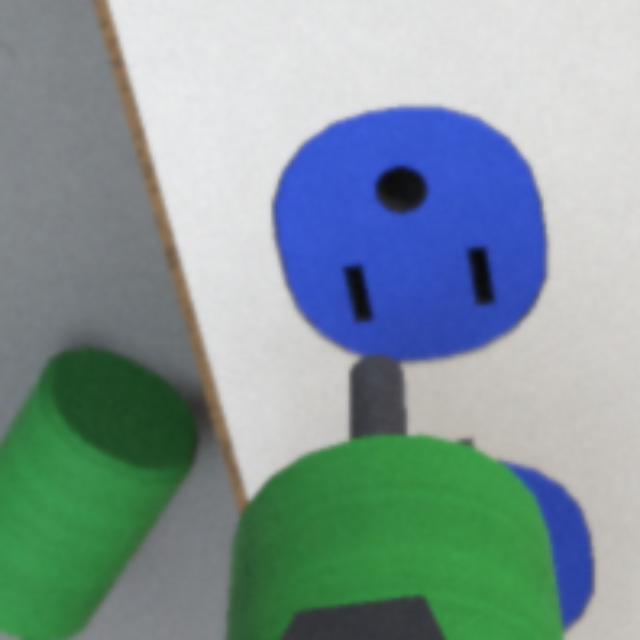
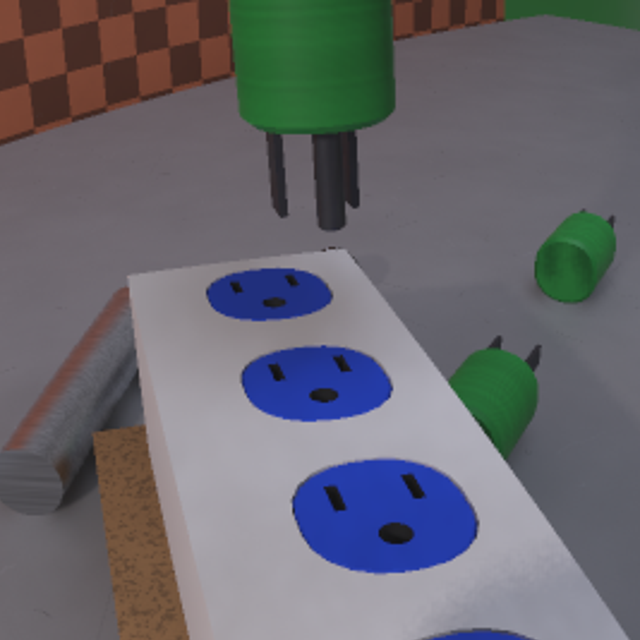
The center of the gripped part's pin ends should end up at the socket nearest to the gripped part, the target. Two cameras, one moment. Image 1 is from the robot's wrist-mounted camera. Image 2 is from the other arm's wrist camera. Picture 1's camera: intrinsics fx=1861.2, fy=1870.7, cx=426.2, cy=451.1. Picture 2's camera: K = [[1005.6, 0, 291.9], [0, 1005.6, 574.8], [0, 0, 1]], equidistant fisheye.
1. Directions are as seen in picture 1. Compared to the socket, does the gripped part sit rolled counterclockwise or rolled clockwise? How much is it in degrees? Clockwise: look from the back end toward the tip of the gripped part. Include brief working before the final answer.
Across its tip, its midline runs from [308, 442] to [469, 416]
Matched to the socket, that would run from [308, 442] to [469, 416]
So it's rolled about 0°
Answer: 0 degrees
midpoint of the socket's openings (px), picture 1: [411, 241]
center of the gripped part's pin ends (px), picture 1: [388, 429]
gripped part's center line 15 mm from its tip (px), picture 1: [393, 539]
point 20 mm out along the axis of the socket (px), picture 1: [409, 351]
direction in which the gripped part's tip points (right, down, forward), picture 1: [-0.04, -0.59, 0.80]
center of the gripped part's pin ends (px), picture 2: [323, 216]
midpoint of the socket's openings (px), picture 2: [316, 380]
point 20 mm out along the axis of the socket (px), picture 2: [314, 281]
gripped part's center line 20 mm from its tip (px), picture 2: [315, 104]
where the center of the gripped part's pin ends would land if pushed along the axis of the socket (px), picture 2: [325, 379]
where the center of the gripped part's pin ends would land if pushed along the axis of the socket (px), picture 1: [393, 243]
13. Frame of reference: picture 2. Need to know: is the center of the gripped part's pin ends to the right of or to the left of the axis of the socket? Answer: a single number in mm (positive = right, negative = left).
1.8
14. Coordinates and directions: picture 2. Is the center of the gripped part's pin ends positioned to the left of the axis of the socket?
no
